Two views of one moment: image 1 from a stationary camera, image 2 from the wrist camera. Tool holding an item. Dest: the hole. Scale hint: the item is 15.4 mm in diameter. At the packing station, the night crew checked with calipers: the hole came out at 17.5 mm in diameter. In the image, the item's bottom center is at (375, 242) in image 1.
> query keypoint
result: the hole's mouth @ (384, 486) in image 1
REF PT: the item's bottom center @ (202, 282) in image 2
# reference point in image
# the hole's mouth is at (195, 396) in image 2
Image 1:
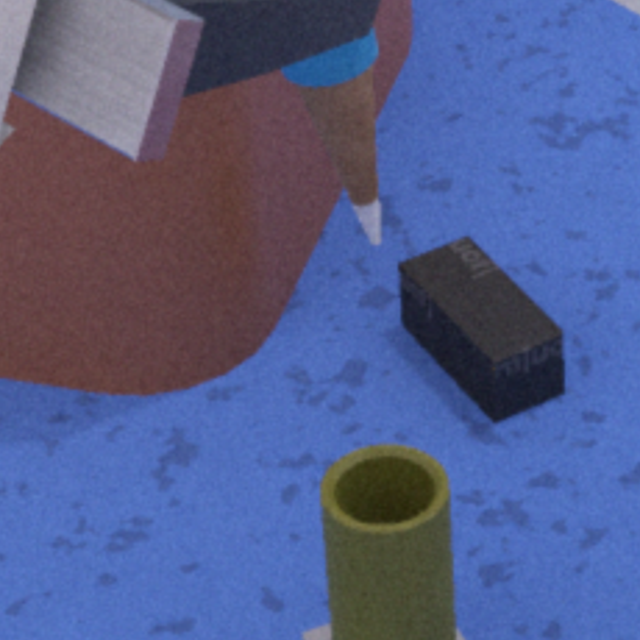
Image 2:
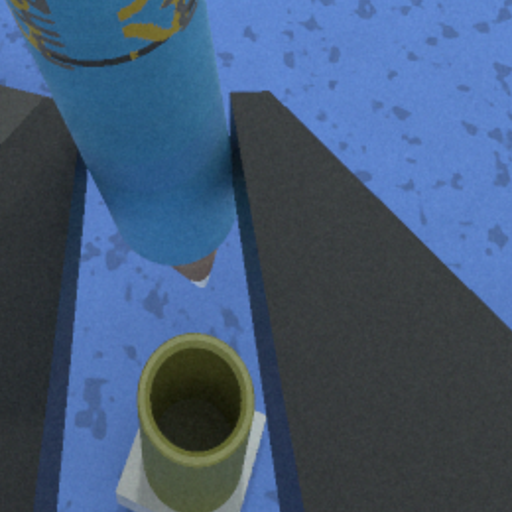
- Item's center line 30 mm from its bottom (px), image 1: (338, 93)
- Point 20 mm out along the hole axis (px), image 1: (379, 398)
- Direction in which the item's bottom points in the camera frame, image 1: [0.16, 0.77, 0.62]
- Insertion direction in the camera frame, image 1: [0.01, 0.78, 0.63]
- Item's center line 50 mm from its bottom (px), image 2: (161, 157)
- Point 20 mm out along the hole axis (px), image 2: (197, 362)
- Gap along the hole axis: 52.9 mm
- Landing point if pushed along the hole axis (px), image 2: (196, 388)
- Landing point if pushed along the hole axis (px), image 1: (390, 482)
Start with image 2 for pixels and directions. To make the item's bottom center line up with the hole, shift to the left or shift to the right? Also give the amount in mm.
Left, 0.2 mm
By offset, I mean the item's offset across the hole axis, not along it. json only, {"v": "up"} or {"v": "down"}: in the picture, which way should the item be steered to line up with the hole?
{"v": "down"}
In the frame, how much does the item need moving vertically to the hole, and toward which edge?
1.3 mm, toward the bottom edge
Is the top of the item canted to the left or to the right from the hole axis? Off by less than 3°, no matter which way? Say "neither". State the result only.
Left
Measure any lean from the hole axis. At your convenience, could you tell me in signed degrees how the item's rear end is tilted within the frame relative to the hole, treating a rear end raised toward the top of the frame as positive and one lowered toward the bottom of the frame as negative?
-6°
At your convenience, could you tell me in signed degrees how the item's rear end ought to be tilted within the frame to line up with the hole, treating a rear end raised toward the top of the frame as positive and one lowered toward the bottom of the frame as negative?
+6°
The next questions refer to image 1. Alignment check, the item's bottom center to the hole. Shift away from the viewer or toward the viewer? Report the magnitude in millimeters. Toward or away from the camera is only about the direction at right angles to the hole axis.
Toward, 0.7 mm
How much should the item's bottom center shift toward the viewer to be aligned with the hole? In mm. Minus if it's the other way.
0.7
